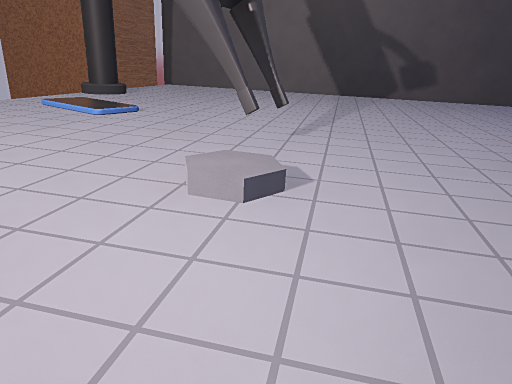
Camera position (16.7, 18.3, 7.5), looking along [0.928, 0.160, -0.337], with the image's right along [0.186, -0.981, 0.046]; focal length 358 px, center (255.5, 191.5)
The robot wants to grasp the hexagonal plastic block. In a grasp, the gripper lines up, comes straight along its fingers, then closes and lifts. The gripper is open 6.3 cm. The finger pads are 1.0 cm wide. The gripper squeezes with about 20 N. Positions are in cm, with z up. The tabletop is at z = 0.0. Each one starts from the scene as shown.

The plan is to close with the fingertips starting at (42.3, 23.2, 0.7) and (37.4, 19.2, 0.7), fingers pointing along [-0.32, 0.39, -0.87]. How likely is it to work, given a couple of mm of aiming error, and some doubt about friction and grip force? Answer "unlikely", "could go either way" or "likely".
could go either way

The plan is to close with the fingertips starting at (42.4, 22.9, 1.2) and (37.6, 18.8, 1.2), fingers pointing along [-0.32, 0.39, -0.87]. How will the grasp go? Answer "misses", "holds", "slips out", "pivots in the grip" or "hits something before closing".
slips out

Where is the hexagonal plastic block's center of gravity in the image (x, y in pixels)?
(233, 173)
